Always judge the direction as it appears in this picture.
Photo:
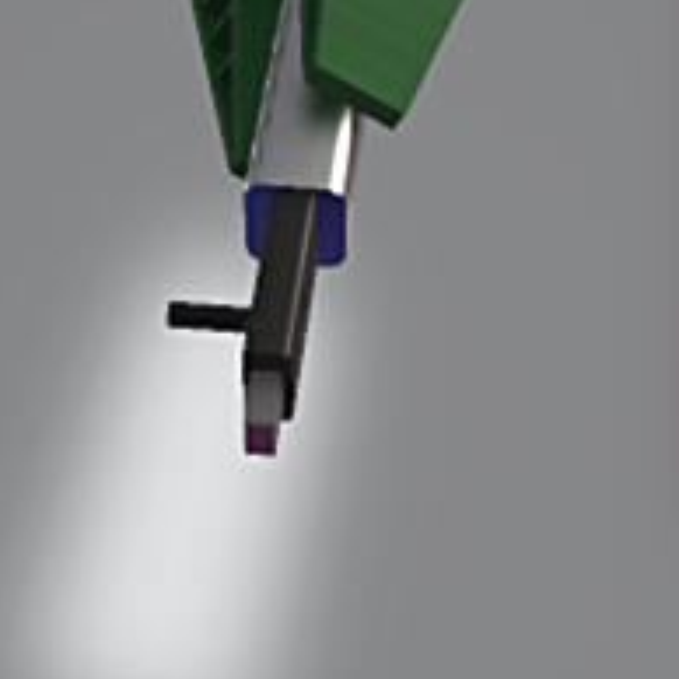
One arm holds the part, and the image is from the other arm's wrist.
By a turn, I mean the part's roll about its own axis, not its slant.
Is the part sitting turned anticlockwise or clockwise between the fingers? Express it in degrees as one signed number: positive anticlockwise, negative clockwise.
31

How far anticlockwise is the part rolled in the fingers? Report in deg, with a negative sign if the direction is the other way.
31
